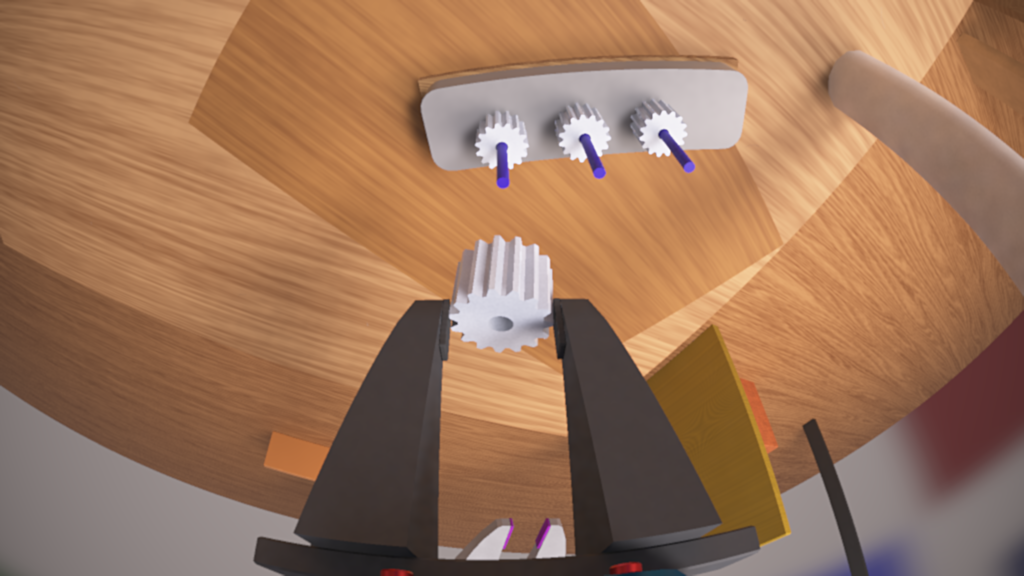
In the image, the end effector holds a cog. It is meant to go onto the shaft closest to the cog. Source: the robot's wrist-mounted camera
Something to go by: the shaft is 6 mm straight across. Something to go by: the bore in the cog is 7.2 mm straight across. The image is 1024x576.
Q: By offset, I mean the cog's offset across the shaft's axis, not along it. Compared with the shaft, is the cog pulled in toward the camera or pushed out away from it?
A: Pulled in

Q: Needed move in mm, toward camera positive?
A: -13.8 mm

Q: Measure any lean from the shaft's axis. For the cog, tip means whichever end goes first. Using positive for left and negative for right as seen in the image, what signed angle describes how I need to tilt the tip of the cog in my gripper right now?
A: 4°

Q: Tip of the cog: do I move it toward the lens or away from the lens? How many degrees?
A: Away from the lens, 4°

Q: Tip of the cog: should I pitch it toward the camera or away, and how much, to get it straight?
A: Away, 4°
